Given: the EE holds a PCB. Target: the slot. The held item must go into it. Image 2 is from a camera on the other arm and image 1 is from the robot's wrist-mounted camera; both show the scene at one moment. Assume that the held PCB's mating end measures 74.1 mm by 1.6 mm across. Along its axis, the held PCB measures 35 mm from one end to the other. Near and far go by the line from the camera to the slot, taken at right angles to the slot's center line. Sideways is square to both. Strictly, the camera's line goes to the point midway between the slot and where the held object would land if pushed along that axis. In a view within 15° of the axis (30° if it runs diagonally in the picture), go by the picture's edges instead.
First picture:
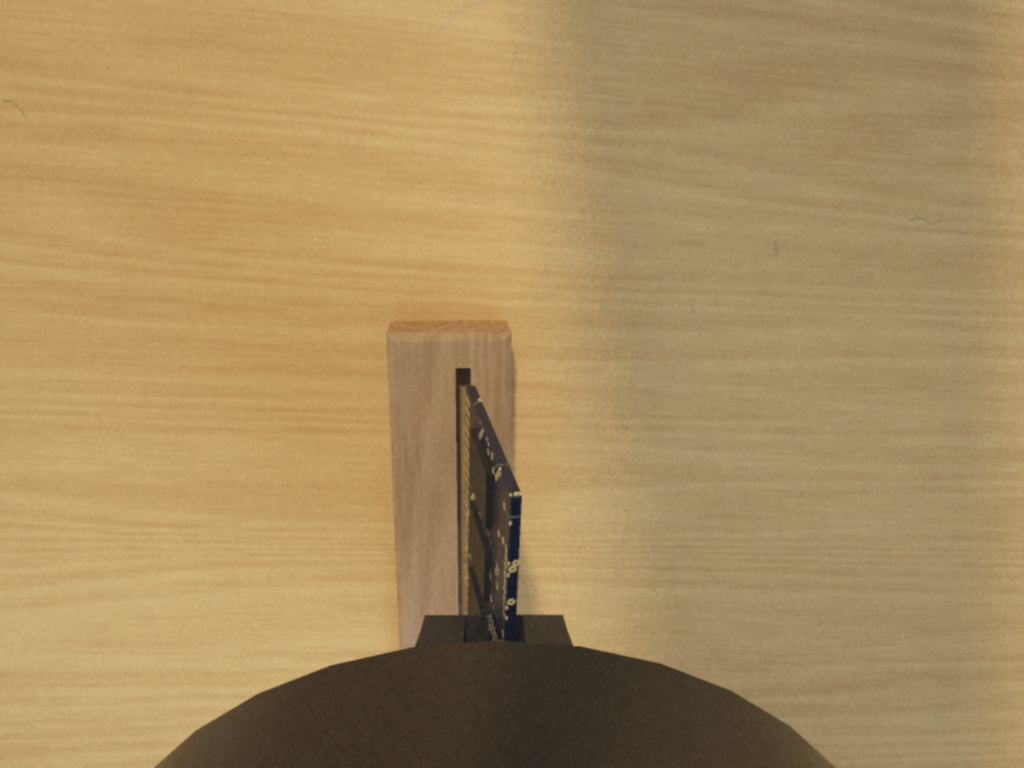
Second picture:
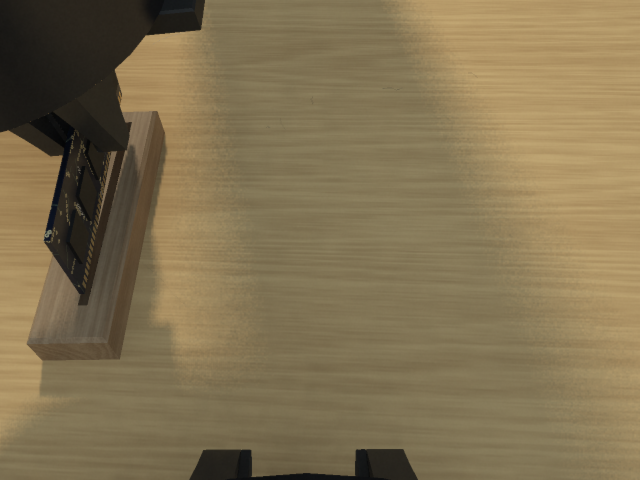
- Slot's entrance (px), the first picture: (464, 544)
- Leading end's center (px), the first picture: (468, 557)
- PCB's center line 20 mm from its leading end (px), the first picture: (488, 630)
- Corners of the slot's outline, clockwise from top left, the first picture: (455, 369), (470, 369), (472, 694), (459, 695)
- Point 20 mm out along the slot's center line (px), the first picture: (468, 600)
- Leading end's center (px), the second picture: (102, 186)
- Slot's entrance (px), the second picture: (107, 204)
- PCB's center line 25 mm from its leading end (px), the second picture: (83, 140)
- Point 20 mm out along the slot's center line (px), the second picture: (86, 163)
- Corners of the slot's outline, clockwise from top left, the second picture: (123, 123), (131, 122), (87, 304), (77, 304)
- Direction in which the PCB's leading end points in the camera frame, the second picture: [-0.08, 0.45, 0.89]
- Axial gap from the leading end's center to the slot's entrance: 7.6 mm
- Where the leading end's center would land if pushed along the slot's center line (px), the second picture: (110, 201)
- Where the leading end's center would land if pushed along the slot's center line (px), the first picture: (467, 538)

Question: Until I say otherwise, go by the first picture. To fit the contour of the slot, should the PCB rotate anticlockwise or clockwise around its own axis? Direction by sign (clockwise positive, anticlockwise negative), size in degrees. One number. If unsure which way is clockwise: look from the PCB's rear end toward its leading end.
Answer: 0

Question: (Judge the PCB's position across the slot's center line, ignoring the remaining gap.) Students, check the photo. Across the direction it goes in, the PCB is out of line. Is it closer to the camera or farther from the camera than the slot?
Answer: Closer

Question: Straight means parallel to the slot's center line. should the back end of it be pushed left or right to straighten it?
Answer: left

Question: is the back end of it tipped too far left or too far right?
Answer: right

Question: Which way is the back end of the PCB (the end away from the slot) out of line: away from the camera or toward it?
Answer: Away from the camera

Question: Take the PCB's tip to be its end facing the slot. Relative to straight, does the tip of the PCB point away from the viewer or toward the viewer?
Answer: toward

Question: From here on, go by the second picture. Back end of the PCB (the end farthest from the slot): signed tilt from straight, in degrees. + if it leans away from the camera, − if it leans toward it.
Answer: -11°

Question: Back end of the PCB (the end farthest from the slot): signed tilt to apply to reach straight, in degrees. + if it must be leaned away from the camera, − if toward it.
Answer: 11°
